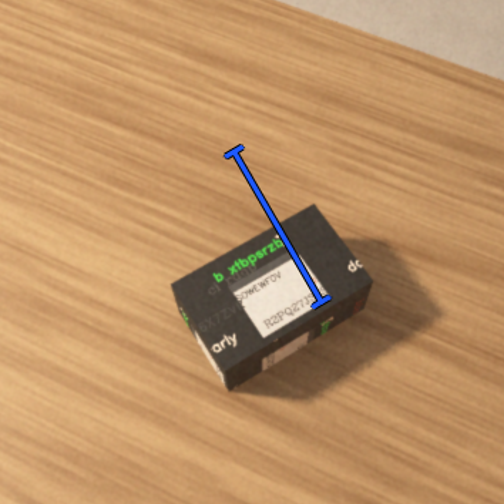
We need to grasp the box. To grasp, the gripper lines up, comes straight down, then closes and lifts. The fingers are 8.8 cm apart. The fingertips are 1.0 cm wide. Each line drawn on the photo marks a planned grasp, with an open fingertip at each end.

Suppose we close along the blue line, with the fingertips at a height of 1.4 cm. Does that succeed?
No.
